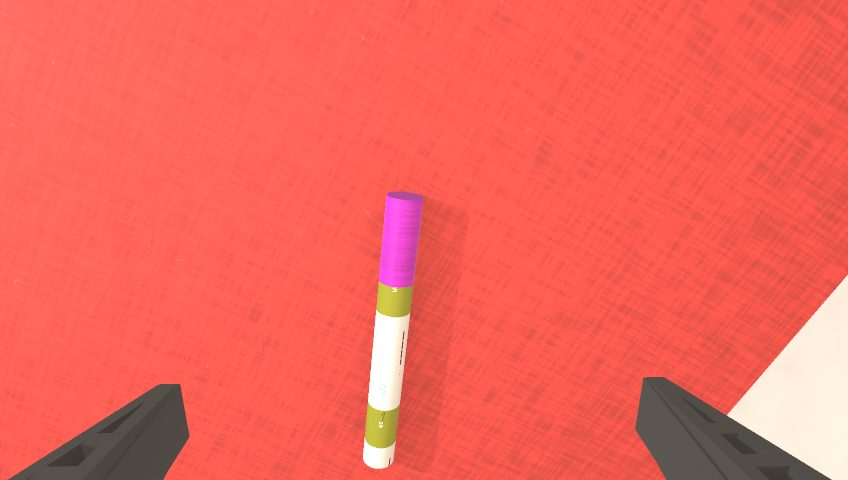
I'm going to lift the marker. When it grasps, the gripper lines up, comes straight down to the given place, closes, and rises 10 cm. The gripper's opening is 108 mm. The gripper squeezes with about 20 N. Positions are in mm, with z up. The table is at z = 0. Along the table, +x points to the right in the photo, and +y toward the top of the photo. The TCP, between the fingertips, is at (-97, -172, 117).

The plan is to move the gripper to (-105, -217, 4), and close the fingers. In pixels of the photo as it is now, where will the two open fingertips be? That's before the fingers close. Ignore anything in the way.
(286, 340) and (506, 337)

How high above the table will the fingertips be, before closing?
4 mm

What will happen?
It's held firmly, and lifts cleanly.
